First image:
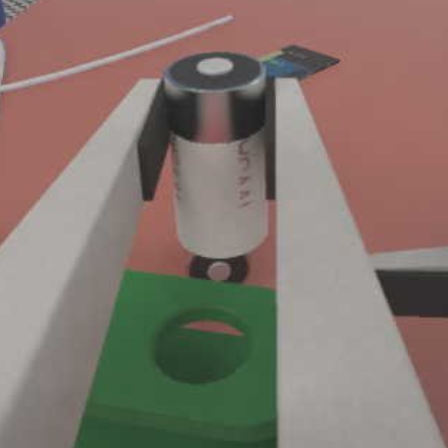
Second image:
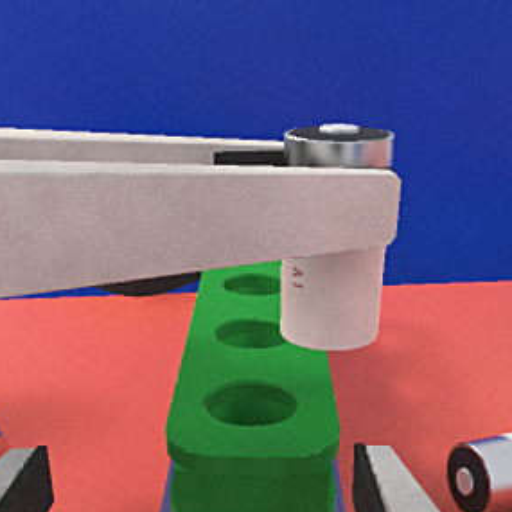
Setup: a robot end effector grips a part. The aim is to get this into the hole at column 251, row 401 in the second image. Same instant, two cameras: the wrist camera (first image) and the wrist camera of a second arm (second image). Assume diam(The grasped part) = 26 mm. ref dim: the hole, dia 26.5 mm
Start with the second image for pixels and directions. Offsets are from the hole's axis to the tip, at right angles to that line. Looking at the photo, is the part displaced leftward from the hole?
No
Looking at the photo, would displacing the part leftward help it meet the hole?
Yes
